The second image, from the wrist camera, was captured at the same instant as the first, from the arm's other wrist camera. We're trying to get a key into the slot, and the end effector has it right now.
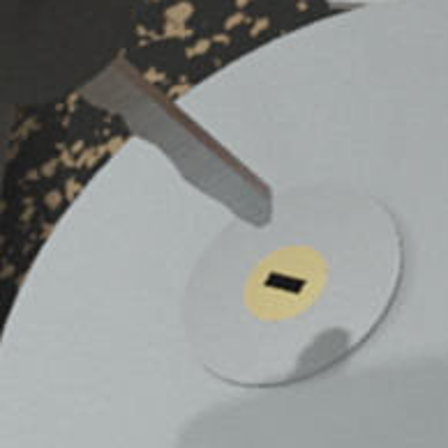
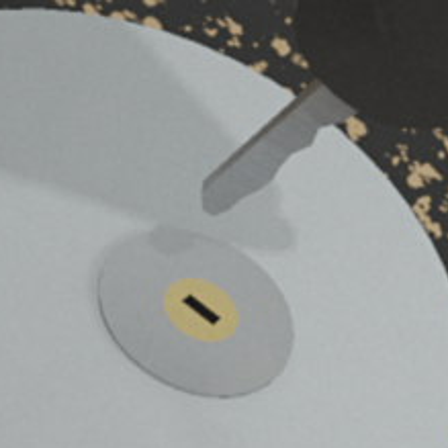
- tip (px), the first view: [265, 218]
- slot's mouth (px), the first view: [284, 283]
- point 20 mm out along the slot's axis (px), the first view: [227, 201]
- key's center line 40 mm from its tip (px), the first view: [31, 18]
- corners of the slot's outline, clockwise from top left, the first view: [270, 271], [307, 280], [299, 295], [262, 285]
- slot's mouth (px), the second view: [201, 309]
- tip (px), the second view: [208, 207]
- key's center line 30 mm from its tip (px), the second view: [338, 95]
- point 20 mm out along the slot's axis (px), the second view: [241, 231]
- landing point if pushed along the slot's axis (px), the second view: [173, 284]
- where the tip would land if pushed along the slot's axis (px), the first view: [317, 295]
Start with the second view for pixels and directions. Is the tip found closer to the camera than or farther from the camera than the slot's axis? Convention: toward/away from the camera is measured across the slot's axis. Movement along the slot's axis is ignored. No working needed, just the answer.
farther
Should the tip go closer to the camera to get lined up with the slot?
yes
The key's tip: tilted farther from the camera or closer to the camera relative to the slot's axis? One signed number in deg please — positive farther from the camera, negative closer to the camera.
0
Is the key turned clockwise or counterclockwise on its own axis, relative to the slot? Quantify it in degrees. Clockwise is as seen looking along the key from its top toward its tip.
counterclockwise, 28 degrees
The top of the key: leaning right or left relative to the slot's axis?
right
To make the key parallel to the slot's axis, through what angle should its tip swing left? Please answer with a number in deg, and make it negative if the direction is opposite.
-16
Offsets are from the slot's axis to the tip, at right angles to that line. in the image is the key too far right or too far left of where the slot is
too far left
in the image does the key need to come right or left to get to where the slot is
right
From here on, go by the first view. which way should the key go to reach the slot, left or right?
left
